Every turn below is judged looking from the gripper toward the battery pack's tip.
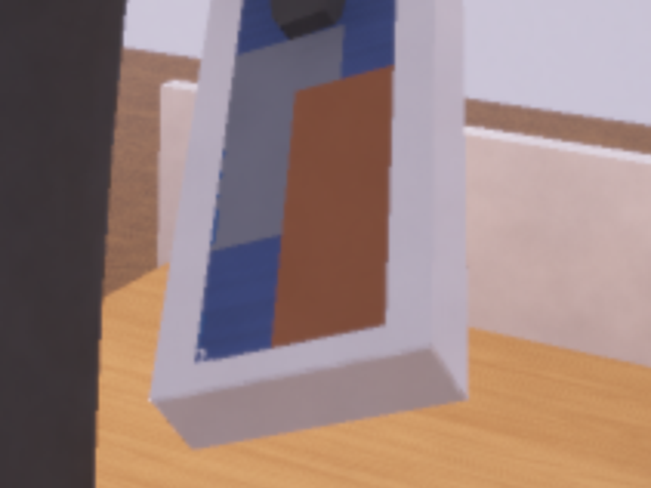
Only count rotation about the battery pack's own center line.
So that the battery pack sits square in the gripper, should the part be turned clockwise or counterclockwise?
clockwise
